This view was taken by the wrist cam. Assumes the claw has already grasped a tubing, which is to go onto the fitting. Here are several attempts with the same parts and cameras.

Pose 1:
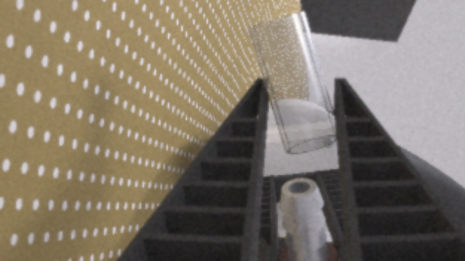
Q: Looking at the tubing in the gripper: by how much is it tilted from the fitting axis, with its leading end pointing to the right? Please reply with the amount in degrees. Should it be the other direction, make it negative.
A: 9.8
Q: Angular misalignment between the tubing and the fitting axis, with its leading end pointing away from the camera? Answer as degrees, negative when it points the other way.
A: -16.3
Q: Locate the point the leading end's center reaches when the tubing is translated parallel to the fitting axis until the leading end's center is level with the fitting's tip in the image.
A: [317, 186]

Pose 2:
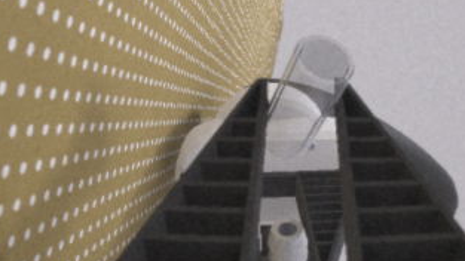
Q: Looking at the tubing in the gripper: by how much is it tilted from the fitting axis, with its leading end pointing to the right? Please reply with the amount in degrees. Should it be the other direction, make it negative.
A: -17.0
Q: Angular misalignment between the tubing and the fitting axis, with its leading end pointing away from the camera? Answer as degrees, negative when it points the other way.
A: 20.7
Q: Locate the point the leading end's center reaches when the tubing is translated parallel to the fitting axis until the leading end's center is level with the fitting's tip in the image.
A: [286, 210]

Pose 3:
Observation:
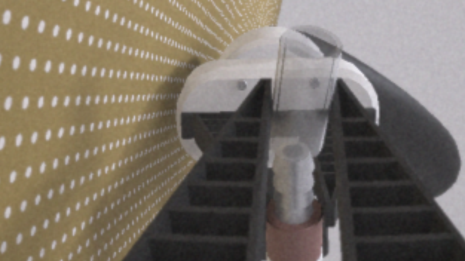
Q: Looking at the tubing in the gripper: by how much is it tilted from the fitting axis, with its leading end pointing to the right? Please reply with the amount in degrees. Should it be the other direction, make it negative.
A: -6.9
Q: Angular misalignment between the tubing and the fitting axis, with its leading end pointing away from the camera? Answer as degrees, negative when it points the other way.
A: 7.3
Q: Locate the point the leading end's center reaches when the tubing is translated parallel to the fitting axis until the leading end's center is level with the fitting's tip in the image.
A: [295, 155]

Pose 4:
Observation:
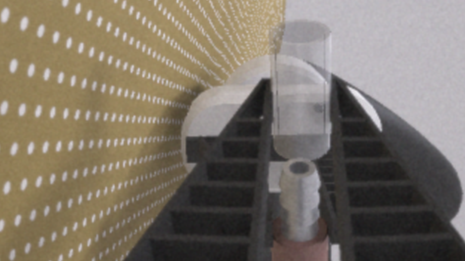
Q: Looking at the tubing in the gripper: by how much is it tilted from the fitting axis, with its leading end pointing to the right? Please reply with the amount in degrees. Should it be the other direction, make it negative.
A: 0.9
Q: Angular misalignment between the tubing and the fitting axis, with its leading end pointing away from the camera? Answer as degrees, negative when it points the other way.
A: 0.6
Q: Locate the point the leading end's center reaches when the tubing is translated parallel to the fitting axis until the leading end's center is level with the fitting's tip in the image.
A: [302, 176]
